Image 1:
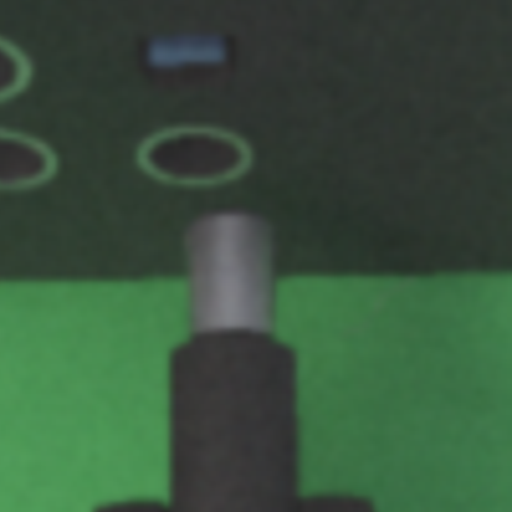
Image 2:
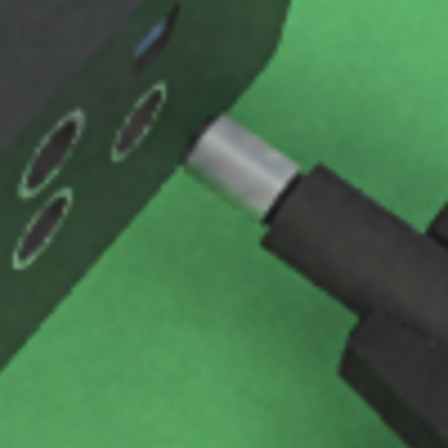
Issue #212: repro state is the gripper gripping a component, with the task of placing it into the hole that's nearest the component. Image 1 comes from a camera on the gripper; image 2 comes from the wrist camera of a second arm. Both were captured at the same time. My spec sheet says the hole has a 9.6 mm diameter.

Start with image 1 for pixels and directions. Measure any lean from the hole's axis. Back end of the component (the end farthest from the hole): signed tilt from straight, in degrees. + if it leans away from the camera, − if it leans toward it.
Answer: 3.4°
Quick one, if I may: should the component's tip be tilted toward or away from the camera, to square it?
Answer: Away
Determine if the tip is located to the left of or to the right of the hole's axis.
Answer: Right
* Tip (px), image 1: (230, 220)
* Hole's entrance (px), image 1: (194, 157)
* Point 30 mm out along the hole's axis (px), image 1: (197, 445)
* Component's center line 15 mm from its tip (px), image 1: (232, 365)
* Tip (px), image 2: (196, 137)
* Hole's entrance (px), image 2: (138, 122)
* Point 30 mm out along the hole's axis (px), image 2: (346, 260)
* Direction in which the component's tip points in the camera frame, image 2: [-0.78, -0.56, 0.29]
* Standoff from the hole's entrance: 6.4 mm
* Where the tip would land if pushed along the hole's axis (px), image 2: (153, 109)
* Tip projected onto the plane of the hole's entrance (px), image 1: (229, 161)
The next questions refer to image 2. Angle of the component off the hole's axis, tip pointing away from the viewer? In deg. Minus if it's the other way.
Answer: -2.8
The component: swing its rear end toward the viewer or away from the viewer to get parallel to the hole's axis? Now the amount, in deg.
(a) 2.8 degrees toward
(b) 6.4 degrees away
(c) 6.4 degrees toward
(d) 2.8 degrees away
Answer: a
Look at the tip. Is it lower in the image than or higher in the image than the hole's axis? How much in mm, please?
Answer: Higher, 2.3 mm
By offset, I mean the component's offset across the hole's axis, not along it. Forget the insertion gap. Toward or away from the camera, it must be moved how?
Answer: Toward the camera
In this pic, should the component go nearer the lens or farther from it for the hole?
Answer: Nearer
